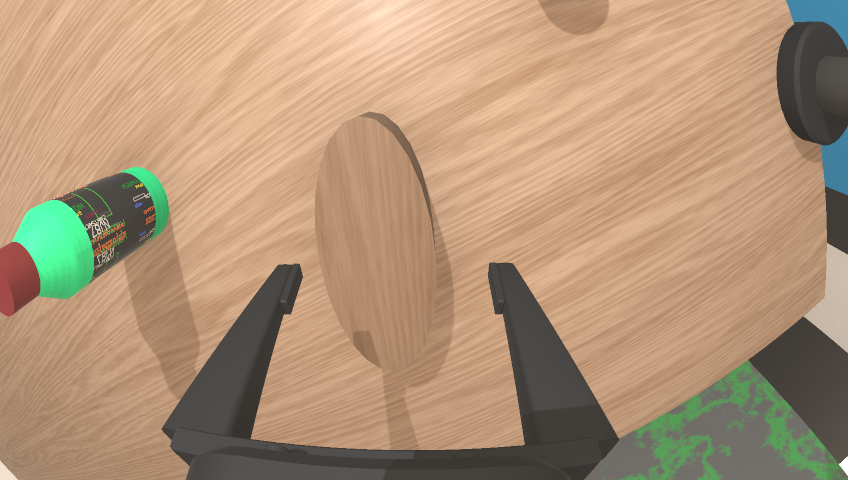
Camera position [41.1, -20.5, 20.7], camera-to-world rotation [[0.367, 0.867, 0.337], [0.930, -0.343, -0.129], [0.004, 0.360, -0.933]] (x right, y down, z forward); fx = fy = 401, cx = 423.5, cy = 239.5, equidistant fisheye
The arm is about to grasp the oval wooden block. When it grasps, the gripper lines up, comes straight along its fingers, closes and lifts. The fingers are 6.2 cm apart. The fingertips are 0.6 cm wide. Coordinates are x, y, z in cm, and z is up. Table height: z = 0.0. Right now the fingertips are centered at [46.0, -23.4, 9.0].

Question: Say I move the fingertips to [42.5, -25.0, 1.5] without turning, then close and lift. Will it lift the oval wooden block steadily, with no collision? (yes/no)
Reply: no

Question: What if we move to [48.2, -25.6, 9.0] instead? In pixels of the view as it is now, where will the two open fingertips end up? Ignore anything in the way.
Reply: [283, 339] and [451, 341]

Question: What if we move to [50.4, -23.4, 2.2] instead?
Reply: [376, 286] and [494, 285]

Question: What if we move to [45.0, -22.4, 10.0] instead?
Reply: [308, 245] and [518, 243]

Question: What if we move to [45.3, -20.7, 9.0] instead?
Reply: [368, 223] and [562, 222]
